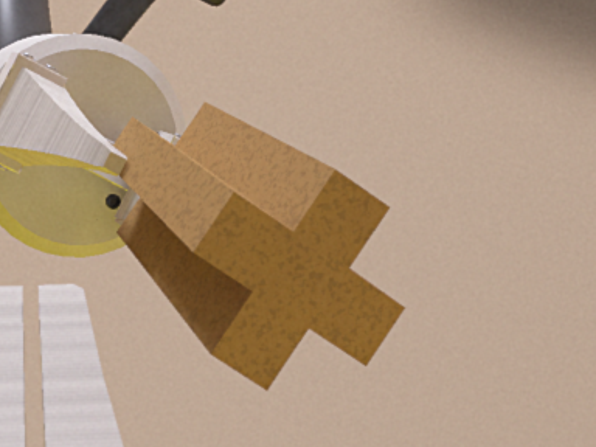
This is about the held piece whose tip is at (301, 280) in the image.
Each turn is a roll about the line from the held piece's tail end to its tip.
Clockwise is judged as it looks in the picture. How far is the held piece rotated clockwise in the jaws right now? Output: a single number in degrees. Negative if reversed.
6
